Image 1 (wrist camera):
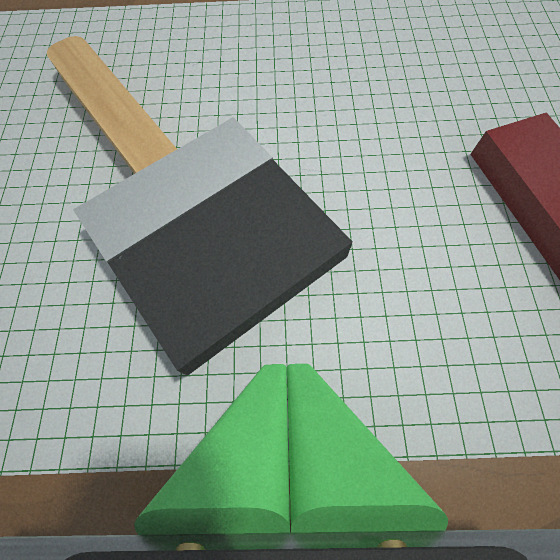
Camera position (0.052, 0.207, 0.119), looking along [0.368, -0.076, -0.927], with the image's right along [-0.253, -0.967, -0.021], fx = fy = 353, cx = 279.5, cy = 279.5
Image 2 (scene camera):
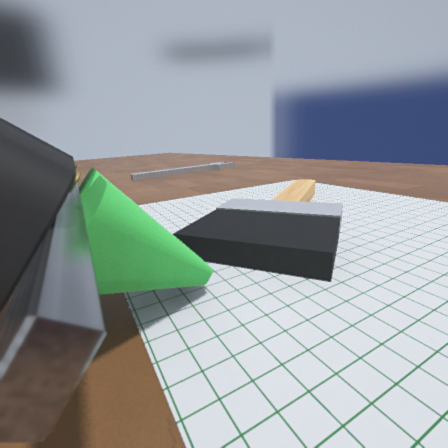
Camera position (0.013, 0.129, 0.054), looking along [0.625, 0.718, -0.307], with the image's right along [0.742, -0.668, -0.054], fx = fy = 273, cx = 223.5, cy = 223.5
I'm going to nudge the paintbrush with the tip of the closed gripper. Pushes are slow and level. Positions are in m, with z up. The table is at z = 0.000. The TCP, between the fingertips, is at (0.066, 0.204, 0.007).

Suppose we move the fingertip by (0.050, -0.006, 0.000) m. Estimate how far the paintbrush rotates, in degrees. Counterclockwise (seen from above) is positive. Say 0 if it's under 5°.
10

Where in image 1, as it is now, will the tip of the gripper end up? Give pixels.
(267, 229)

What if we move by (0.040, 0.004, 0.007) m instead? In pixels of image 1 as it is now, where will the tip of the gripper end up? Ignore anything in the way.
(245, 252)
